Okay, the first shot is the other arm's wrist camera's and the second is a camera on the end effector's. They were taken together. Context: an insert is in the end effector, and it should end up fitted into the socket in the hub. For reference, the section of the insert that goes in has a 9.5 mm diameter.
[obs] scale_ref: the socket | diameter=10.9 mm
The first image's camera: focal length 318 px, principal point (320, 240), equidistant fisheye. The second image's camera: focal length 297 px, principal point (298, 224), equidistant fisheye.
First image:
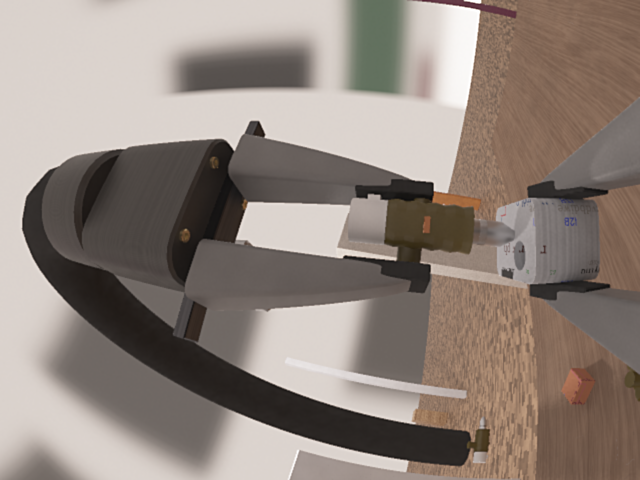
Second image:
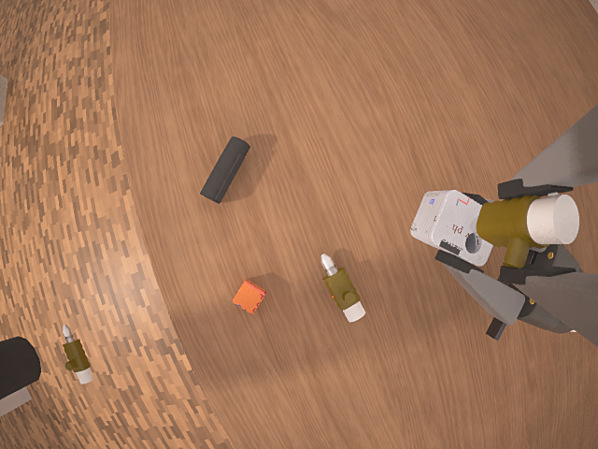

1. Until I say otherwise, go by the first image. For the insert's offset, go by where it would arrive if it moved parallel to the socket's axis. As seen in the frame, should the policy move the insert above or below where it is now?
Below
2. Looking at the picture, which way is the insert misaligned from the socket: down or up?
Up
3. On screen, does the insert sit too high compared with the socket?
Yes
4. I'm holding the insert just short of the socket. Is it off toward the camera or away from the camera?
It's off away from the camera.
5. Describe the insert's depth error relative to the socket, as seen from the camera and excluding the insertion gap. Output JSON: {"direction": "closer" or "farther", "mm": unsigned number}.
{"direction": "farther", "mm": 5}
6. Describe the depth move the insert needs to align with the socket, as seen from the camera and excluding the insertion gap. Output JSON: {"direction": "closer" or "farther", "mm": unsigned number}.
{"direction": "closer", "mm": 5}
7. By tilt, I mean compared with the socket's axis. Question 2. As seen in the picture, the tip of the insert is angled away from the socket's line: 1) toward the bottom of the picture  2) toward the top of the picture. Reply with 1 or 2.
1
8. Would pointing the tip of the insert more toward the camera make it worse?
Yes
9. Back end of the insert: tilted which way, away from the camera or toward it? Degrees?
Away from the camera, 3°
